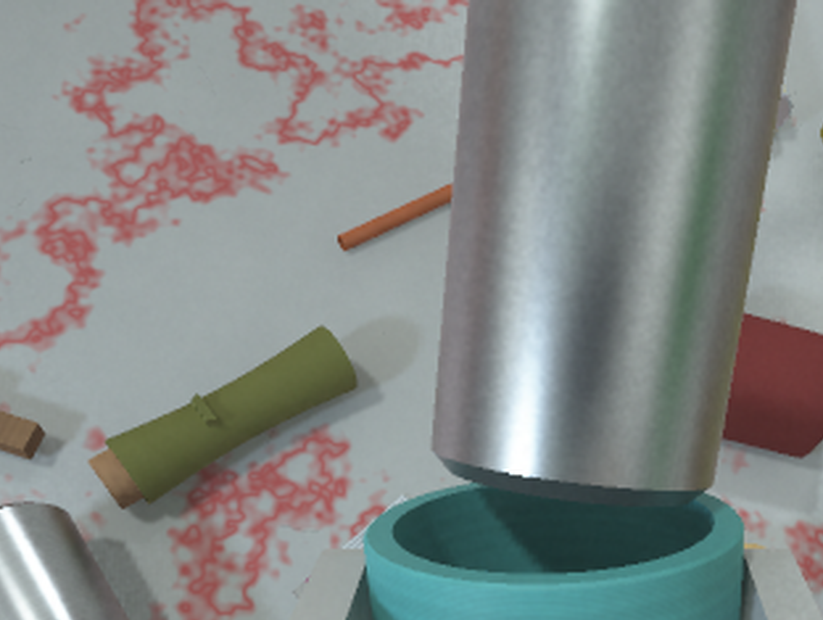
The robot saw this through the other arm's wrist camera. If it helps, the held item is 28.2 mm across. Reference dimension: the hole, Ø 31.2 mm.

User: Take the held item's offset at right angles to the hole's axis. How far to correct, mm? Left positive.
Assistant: 1.8 mm
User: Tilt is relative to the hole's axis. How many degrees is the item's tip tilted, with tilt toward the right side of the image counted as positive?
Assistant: -9°
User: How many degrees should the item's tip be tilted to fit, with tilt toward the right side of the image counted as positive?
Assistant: 9°
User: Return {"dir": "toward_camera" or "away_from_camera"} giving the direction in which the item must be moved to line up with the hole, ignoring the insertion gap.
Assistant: {"dir": "toward_camera"}
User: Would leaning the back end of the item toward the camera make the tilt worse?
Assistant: No
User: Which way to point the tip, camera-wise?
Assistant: Away from the camera.
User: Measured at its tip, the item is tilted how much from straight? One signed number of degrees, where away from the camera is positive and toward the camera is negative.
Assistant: -7°
